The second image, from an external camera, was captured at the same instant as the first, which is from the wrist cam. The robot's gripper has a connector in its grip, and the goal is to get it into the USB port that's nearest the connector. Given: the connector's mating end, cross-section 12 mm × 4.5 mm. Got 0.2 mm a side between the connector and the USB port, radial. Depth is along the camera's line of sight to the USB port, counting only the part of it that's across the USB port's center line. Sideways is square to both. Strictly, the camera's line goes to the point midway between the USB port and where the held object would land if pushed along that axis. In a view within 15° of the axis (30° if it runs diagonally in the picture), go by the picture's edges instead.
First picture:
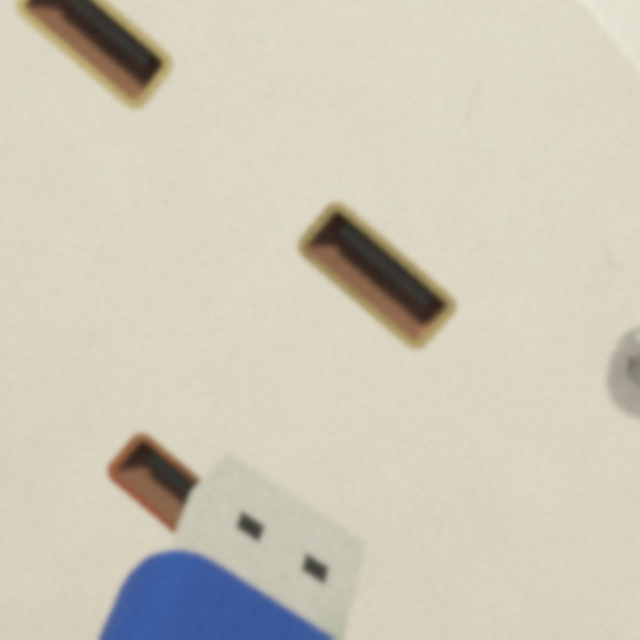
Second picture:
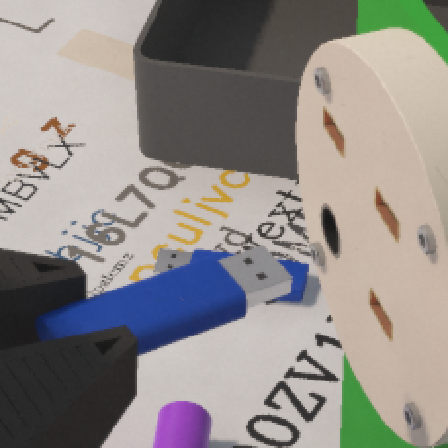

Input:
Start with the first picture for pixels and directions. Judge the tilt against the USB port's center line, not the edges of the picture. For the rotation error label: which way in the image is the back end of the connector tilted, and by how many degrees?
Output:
Right, 11°
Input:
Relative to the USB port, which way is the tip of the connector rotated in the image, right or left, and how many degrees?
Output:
Left, 11 degrees
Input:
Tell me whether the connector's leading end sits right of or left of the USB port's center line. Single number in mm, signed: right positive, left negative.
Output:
5.2
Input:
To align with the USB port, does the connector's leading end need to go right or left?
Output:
left
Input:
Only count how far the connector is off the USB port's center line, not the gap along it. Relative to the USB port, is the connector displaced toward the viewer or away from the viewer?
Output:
Away from the viewer
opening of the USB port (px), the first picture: (376, 275)
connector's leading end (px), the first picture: (280, 517)
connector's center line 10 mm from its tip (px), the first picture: (249, 612)
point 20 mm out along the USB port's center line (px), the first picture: (284, 390)
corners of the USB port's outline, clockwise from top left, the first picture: (337, 208), (449, 304), (415, 342), (303, 247)
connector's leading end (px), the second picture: (277, 268)
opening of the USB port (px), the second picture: (386, 214)
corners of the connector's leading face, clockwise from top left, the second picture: (263, 244), (293, 277), (291, 293), (262, 260)
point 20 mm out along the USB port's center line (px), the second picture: (301, 235)
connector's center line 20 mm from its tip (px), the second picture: (195, 297)
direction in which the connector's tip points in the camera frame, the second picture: [0.83, -0.30, 0.47]
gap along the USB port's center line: 27.5 mm
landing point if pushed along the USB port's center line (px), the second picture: (396, 239)
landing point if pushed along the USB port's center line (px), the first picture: (406, 338)
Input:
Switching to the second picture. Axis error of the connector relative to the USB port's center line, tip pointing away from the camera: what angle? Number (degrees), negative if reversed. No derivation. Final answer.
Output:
11
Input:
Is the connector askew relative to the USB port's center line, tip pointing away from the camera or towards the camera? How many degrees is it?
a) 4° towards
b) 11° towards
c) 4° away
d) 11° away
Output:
d
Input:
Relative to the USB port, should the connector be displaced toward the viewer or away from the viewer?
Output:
Away from the viewer
